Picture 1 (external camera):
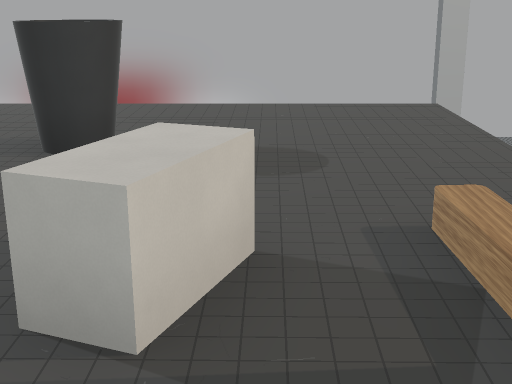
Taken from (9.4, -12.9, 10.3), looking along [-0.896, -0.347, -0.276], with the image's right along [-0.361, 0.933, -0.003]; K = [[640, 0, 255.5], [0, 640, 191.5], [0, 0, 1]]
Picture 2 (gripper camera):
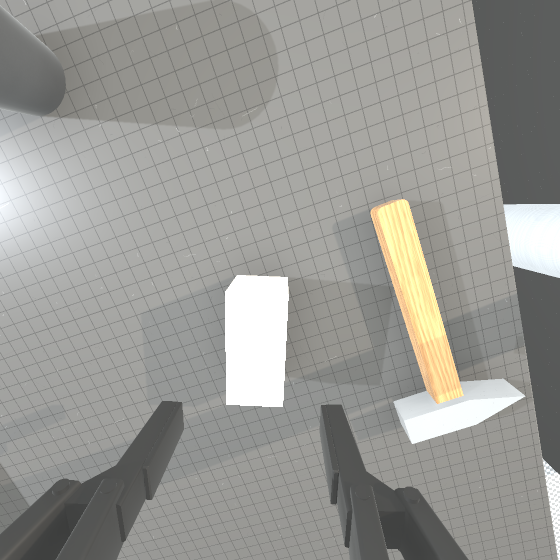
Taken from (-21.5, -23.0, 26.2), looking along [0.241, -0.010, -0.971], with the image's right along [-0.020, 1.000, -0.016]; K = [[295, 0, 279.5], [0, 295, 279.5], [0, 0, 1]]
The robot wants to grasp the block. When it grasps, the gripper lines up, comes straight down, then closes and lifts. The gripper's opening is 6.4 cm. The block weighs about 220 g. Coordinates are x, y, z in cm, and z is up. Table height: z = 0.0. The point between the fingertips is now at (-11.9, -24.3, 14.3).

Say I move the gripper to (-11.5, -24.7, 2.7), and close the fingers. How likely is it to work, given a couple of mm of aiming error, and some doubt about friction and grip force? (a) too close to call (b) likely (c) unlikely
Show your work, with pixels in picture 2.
Open fingertips: (224, 325) and (298, 327)
Their height above the table: 2.7 cm
Way in: clear.
The fingers overlap it by 2.7 cm from their tips.
Width at the pads: 4.6 cm
Once gripped, the pads press on it head-on.
Weight: about 220 g
Center of mass: (258, 337), 1.0 cm horizontally from the middle of where it's gripped
The pads can hold that.
Answer: b

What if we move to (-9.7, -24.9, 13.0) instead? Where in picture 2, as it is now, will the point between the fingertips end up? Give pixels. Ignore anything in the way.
(242, 434)

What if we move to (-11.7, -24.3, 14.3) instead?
(251, 420)

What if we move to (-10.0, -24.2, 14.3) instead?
(253, 451)

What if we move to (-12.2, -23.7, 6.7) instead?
(271, 340)
